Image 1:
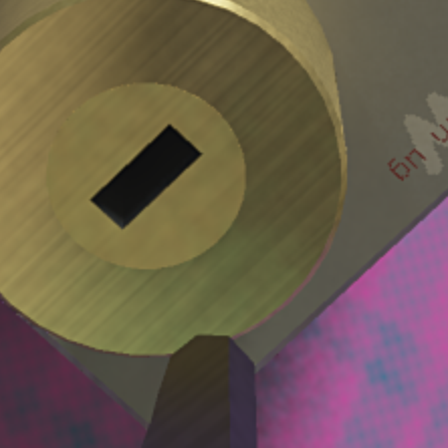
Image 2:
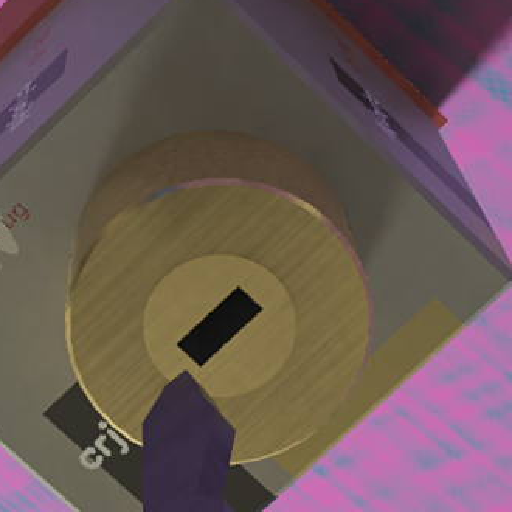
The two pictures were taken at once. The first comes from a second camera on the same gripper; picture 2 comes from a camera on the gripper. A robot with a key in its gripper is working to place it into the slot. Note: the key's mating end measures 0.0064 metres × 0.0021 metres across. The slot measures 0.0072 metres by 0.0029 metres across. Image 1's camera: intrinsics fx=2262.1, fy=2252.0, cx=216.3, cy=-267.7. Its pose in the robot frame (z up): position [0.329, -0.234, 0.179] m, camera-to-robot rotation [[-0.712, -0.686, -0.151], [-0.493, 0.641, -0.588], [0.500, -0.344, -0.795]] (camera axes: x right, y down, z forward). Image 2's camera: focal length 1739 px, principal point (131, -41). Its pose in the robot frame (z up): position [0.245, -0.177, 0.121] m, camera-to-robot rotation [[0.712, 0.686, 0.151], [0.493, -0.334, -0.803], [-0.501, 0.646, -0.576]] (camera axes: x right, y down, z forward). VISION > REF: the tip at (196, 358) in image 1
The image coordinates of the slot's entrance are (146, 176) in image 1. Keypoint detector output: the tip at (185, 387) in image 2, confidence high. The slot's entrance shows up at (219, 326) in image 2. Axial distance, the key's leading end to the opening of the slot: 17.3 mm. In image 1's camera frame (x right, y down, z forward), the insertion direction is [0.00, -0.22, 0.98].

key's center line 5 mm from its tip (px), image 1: (196, 403)
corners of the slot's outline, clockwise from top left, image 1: (89, 199), (169, 122), (203, 153), (122, 229)
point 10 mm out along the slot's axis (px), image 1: (140, 247)
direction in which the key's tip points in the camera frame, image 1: [0.00, -0.22, 0.98]
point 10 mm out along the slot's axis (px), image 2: (226, 382)
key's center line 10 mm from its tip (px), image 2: (189, 457)
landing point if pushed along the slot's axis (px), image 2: (178, 289)
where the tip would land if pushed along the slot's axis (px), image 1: (199, 223)
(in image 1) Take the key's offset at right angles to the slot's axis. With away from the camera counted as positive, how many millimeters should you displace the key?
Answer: -3.0 mm
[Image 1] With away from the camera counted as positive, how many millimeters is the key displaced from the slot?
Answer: 3.0 mm
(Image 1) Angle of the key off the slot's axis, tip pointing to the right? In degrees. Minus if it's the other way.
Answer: 0
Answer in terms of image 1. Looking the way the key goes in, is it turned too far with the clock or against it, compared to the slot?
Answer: With it
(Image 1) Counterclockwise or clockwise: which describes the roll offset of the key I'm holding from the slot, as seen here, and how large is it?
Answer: Clockwise, 5°.
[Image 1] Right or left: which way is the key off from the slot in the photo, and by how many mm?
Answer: Right, 3.4 mm
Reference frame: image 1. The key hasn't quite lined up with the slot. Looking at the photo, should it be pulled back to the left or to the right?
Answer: It should be pulled back to the left.
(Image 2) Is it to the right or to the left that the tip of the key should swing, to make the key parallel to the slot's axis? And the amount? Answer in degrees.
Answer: 0 degrees
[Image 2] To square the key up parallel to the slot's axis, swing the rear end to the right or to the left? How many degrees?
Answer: 0 degrees
